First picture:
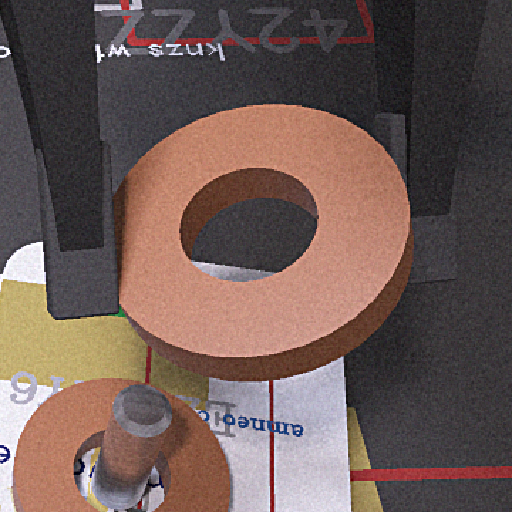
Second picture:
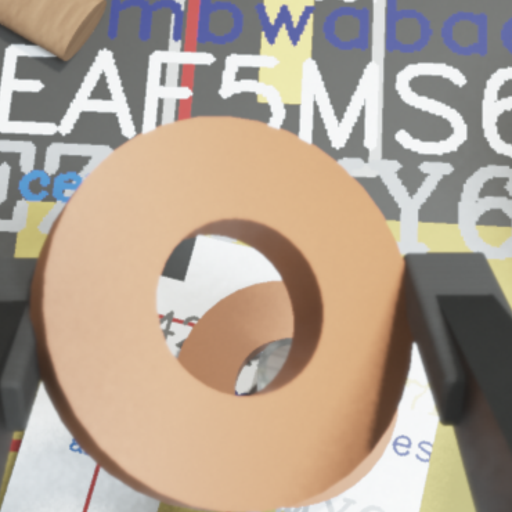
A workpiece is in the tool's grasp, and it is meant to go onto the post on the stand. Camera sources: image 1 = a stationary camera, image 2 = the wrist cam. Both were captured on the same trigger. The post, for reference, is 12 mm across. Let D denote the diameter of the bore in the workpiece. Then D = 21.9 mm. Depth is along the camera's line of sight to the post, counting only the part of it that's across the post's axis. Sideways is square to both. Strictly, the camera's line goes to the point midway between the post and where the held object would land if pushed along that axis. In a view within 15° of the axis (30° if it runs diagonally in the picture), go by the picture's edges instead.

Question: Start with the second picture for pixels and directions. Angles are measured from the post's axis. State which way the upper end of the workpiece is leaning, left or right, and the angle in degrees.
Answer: Right, 24 degrees
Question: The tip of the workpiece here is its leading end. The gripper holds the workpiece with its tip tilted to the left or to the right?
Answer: The tip is tilted to the left.
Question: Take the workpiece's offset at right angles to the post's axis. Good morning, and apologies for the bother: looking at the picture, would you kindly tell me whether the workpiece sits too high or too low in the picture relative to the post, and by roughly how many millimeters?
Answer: Too low, by 1 mm
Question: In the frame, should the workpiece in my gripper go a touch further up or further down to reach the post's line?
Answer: up
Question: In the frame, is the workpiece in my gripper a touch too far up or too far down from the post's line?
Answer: down
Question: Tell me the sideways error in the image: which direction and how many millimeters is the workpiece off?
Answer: Left, 11 mm
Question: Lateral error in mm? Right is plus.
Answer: -11 mm
